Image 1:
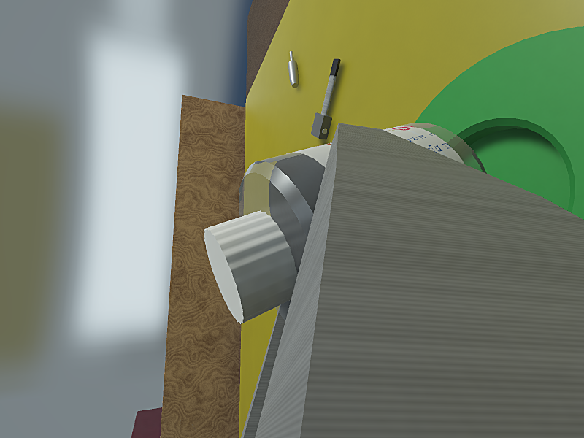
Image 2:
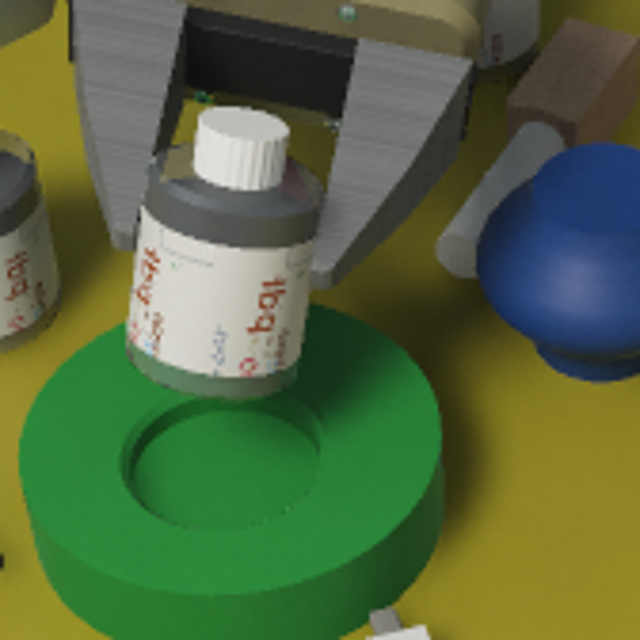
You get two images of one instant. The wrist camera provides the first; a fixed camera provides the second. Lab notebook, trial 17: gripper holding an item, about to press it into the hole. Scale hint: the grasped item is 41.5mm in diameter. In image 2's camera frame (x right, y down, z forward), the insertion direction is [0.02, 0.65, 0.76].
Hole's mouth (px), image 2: (224, 454)
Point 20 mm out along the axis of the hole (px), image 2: (215, 396)
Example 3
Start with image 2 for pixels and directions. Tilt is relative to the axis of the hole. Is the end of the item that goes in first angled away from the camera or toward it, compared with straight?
toward
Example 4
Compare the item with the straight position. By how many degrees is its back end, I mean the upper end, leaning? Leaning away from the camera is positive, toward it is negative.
+17°
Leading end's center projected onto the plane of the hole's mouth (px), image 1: (487, 202)
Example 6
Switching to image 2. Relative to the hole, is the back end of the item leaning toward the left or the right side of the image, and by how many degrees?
Toward the right side, 14 degrees
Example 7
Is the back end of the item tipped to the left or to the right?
right
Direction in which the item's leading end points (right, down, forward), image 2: [-0.18, 0.84, 0.51]
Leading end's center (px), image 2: (210, 365)
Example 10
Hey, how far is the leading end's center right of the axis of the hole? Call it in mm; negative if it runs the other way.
-0.2
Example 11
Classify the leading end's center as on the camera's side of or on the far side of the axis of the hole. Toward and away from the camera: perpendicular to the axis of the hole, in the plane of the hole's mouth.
Far side
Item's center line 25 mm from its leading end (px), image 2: (223, 270)
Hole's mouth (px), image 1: (479, 197)
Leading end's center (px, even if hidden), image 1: (422, 194)
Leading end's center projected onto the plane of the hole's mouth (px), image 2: (222, 445)
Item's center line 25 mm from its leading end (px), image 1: (357, 221)
